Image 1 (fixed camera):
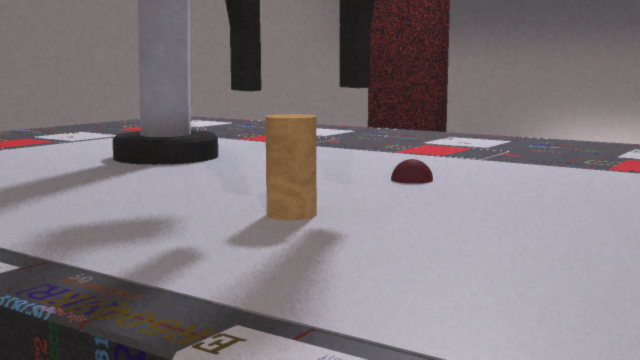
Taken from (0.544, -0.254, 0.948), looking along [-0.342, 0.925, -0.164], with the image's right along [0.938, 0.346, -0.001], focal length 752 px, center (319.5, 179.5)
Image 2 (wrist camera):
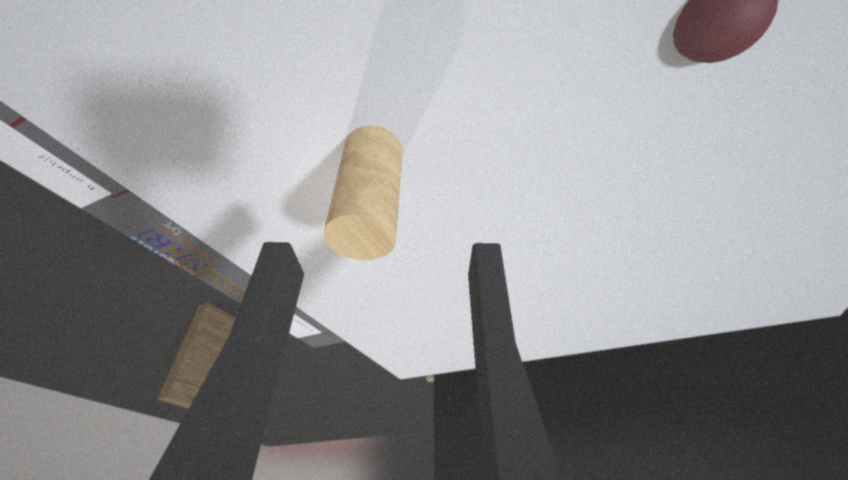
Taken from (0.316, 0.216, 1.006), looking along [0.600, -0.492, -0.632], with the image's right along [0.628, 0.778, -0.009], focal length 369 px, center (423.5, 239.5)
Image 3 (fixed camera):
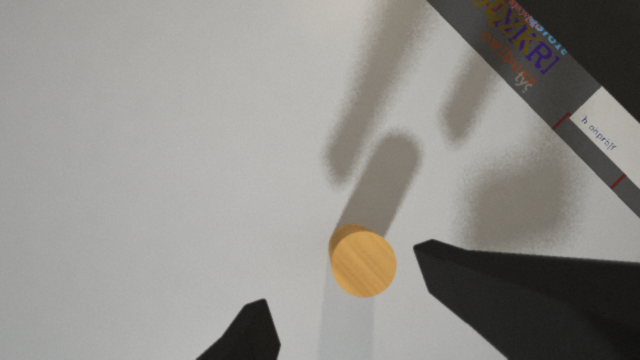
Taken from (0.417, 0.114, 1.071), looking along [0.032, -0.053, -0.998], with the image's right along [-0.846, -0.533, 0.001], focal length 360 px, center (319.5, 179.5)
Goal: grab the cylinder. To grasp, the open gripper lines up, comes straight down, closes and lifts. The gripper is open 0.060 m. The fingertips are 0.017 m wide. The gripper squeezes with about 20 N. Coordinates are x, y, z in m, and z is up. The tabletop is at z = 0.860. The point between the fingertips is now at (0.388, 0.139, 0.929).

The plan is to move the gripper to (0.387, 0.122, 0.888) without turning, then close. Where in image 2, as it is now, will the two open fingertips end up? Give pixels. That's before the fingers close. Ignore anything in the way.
(294, 195) and (429, 196)

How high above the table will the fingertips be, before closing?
0.028 m

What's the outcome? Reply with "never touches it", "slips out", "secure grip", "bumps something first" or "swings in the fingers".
secure grip
